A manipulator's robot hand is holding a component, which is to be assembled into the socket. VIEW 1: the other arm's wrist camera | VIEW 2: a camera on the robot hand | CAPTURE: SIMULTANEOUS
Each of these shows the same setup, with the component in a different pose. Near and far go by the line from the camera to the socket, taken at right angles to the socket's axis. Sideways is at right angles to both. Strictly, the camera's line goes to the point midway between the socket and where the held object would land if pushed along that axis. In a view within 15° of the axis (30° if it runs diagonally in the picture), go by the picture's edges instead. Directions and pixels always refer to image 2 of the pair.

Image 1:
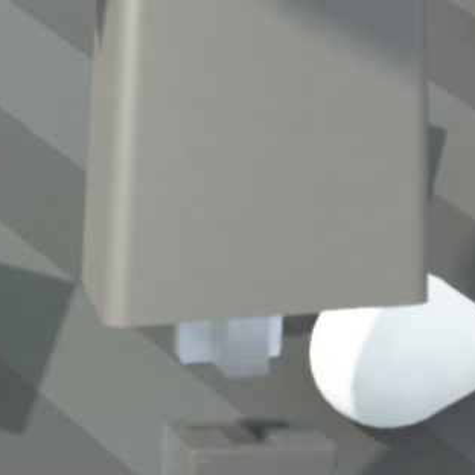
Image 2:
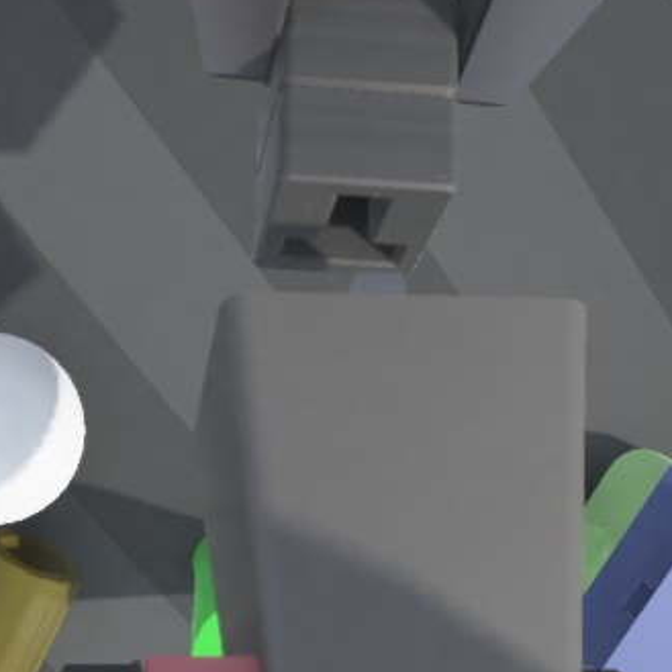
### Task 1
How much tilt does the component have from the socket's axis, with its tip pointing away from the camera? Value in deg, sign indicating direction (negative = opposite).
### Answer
6
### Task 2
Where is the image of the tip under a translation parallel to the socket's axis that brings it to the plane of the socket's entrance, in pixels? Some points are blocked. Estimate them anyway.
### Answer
(366, 232)
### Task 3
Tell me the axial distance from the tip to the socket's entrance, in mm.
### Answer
7.7

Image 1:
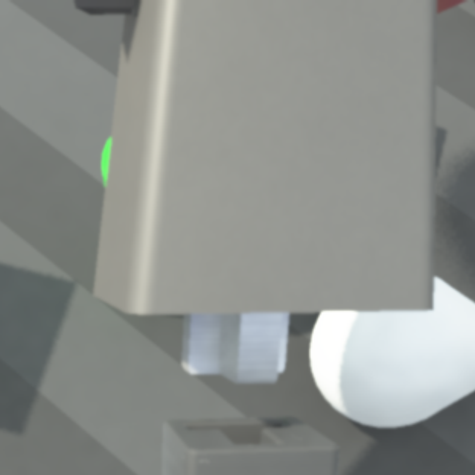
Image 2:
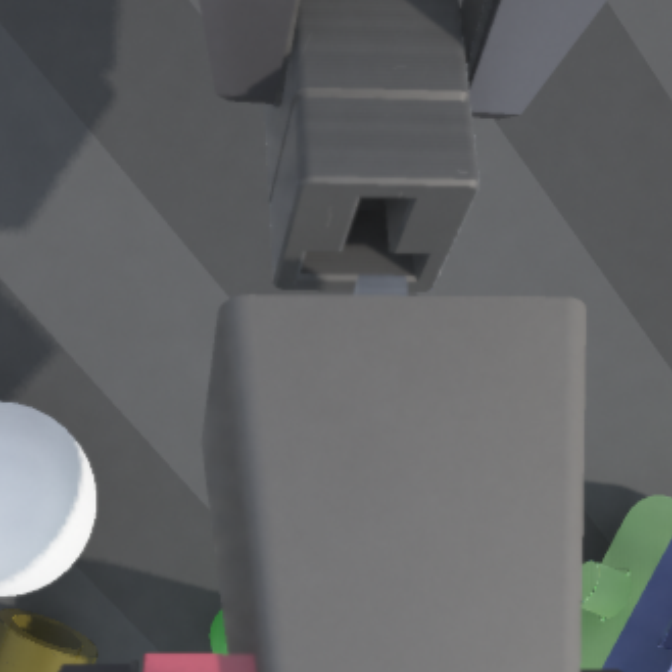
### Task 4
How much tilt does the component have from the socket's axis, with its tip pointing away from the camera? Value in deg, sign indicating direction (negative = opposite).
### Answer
0
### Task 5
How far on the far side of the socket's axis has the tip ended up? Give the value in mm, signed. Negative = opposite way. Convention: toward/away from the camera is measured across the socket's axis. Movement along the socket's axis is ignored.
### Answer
2.5
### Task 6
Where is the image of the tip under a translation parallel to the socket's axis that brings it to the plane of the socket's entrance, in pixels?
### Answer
(366, 258)
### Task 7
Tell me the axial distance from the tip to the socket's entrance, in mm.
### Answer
5.9

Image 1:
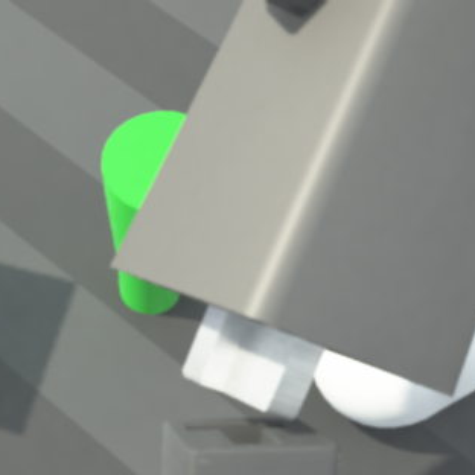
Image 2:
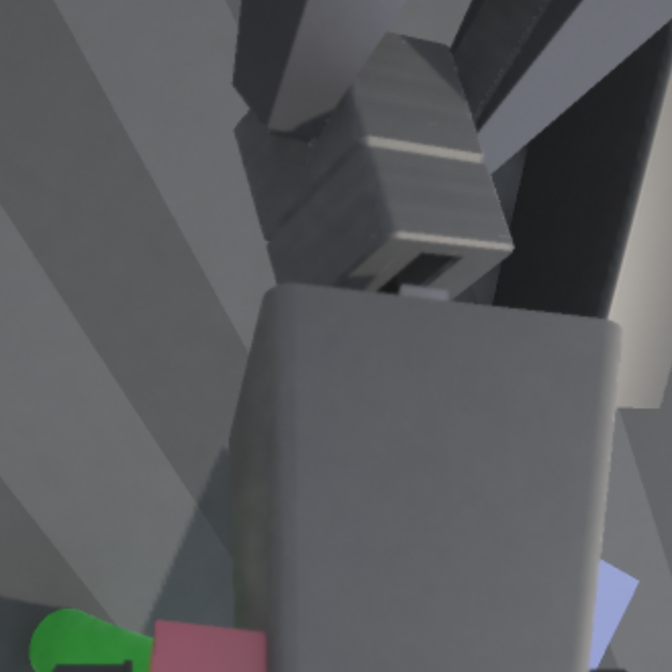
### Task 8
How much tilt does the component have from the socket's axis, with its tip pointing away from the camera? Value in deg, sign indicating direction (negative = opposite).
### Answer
16
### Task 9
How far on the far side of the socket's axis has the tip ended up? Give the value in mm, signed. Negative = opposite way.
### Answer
0.0
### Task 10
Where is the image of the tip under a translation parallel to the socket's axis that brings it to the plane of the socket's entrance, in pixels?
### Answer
(399, 290)
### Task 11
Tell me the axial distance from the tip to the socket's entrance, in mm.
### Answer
3.5

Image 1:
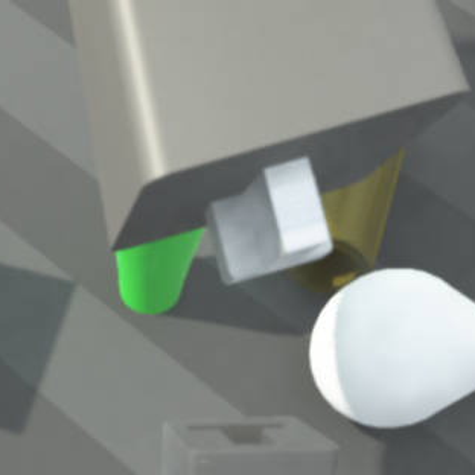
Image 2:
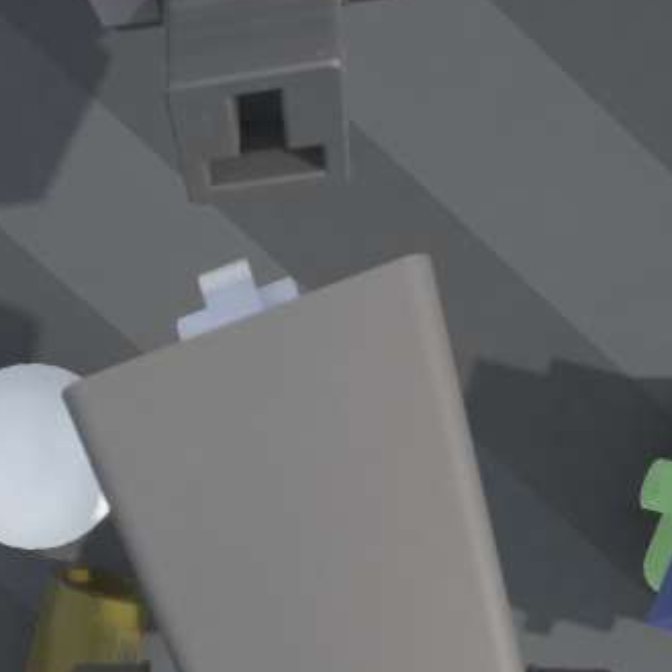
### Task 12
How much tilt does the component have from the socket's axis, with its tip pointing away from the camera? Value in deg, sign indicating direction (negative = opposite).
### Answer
-13
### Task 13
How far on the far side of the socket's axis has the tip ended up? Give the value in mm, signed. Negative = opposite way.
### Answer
-2.3
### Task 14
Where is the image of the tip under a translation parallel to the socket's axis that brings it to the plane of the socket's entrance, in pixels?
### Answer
(227, 125)
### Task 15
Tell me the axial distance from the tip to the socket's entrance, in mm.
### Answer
18.7

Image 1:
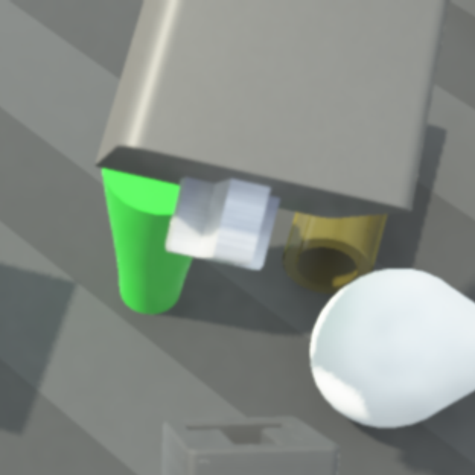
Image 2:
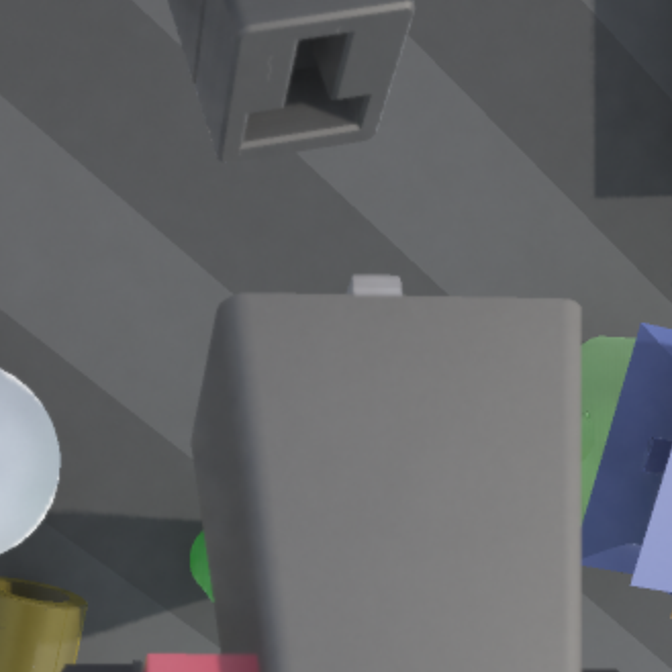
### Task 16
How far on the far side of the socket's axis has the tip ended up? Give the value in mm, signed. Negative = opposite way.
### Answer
9.3
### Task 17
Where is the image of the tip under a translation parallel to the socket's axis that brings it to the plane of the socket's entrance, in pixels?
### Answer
(310, 160)
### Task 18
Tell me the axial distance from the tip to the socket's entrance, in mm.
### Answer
18.3
